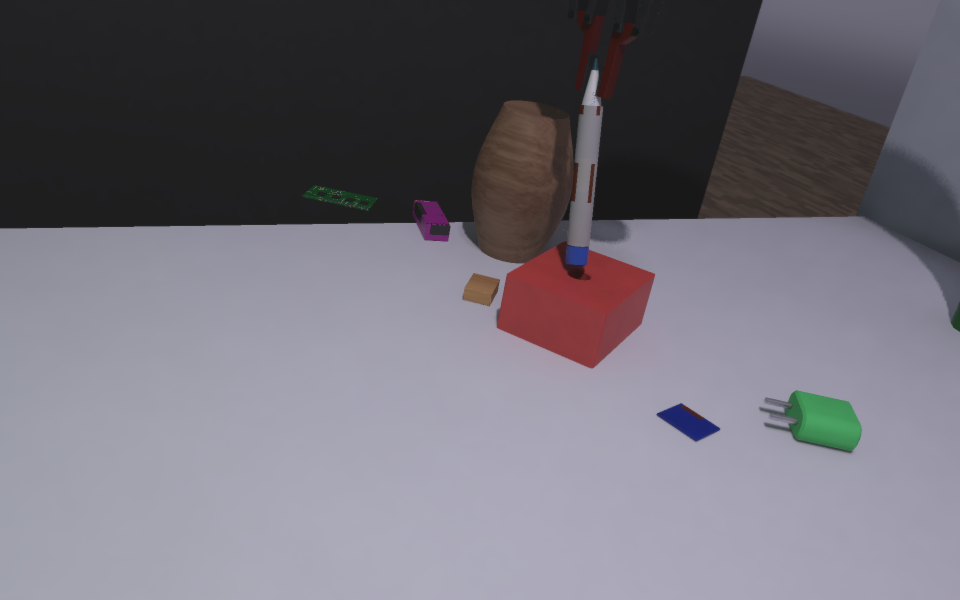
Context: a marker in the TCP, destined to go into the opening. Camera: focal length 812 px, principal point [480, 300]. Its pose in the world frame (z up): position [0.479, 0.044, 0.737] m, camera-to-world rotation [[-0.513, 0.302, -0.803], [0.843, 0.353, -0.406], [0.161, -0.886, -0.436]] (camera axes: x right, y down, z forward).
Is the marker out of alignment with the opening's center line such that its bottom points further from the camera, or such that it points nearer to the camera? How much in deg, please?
nearer, 11 deg
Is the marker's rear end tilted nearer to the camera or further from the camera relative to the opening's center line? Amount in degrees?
further, 11 deg
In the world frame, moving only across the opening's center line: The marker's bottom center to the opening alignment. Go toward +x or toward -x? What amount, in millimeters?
+x, 1.3 mm
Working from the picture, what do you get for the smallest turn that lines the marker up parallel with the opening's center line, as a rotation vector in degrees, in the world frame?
[-11, 8, 0]
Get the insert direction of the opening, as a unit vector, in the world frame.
[0.00, 0.00, -1.00]
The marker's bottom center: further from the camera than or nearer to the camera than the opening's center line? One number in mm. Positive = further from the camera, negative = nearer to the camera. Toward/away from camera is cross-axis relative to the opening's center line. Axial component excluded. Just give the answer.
2.8
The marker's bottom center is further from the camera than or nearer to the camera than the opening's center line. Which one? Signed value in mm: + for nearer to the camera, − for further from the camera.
-2.8
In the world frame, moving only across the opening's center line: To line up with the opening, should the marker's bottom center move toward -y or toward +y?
+y
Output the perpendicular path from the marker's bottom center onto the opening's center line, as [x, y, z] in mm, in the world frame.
[1.3, 4.6, 0.0]
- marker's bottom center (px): [576, 264]
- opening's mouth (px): [579, 274]
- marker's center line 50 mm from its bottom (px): [582, 196]
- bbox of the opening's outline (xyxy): [567, 269, 590, 279]
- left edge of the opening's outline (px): [567, 271]
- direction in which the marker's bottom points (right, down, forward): [-0.07, 0.97, 0.24]
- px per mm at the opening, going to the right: 1.4
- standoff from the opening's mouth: 6.2 mm
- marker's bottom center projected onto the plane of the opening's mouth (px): [574, 271]
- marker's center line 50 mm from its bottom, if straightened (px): [591, 200]
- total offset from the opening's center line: 4.8 mm
